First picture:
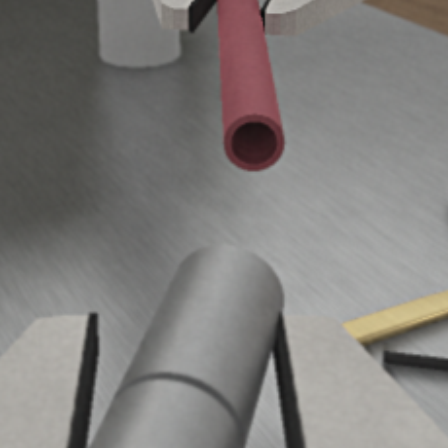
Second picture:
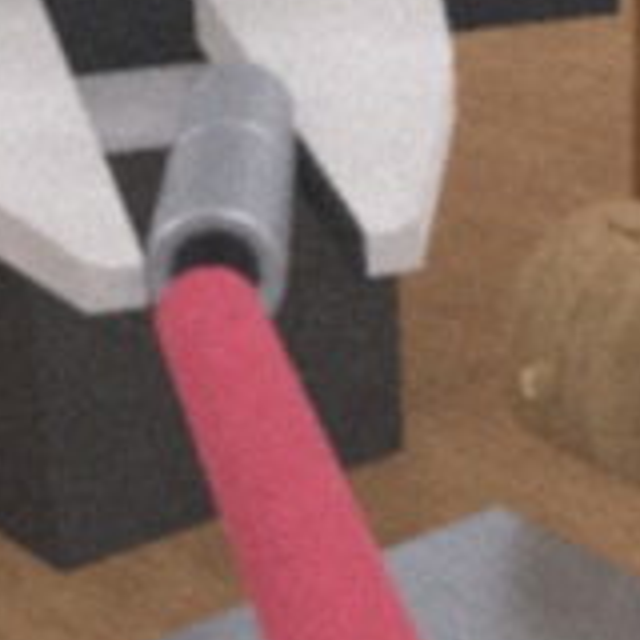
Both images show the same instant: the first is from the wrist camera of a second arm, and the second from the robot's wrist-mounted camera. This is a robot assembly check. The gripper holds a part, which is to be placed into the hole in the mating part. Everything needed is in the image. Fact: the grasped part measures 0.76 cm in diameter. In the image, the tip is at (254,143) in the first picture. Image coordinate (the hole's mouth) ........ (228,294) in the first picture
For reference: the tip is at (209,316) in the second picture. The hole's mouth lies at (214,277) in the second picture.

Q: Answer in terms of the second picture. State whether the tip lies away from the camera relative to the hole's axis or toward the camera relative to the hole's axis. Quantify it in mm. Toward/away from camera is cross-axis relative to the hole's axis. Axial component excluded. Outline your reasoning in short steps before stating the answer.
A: The second picture: tip at (209,316), hole at (214,277)
The first picture: tip at (254,143), hole at (228,294)
Let g be the gap along the axis, d the offset away from the second picture's camera, and s the offset to the right in the second picture
s ≈ 0.1 mm
In the second picture it looks 2.9 mm out along the axis: 0.36 g + 0.93 d = 2.9
In the first picture it looks 18.5 mm out along the axis: 0.51 g - 0.74 d - 0.44 s = 18.5
Solving: g = 26.2 mm, d = -7.0 mm
Final answer: 7.0 mm toward

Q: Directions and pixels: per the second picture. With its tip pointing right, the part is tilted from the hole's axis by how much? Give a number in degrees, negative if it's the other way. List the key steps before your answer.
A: Tip at (209,316)
30 mm back along its center line: (281,494)
If it were straight, that would be at (179,502)
The difference has a component of 99.3 px right
At about 16.73 px/mm, that's 99.3 / 16.73 = 5.9 mm
Its back end leans asin(5.9 / 30) = 11° that way, so its tip points left
Final answer: -11

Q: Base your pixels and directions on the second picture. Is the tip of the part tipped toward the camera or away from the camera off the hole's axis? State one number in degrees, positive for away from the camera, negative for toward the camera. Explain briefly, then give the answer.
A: Tip at (209,316)
30 mm back along its center line: (281,494)
If it were straight, that would be at (179,502)
The difference has a component of 19.1 px toward the camera
At about 15.01 px/mm, that's 19.1 / 15.01 = 1.3 mm
Its back end leans asin(1.3 / 30) = 2° that way, so its tip points away from the camera
Final answer: 2

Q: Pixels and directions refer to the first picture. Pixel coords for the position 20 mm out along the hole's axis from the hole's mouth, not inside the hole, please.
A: (258,215)

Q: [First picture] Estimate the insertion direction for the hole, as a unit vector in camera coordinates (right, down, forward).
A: [-0.23, 0.35, -0.91]

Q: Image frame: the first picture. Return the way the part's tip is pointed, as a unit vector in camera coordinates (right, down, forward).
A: [-0.03, 0.36, -0.93]

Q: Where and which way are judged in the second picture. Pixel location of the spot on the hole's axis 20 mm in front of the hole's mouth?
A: (199,371)

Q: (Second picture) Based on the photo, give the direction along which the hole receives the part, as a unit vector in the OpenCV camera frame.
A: [0.00, -0.39, 0.92]

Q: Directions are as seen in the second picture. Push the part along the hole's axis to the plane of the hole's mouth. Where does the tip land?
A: (227,199)

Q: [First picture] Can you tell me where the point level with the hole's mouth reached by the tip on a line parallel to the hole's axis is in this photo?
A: (212,234)

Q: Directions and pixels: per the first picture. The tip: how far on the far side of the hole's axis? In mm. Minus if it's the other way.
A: -5.8
